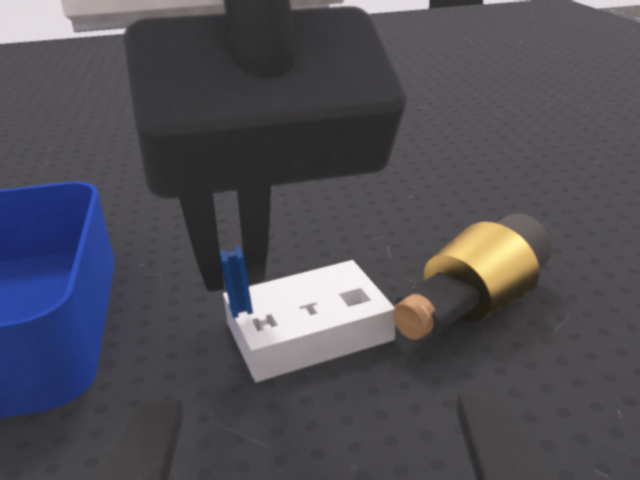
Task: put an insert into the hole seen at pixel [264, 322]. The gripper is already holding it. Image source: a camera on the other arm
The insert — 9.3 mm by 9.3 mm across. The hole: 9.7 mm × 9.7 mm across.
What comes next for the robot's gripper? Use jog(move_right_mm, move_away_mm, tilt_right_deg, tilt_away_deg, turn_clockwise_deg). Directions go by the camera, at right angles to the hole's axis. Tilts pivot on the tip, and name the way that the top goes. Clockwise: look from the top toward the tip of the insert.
jog(9.5, -3.5, 2, 0, -5)
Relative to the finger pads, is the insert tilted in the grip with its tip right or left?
Right
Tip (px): x=241, y=310
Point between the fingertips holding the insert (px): x=235, y=284
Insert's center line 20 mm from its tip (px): x=234, y=273
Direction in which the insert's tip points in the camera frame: [0.08, 0.86, 0.51]
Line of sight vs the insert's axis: 54.2 degrees
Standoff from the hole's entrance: 0.54 cm
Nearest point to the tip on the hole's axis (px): x=263, y=312
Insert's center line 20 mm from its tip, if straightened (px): x=236, y=273
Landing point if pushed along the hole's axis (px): x=242, y=320
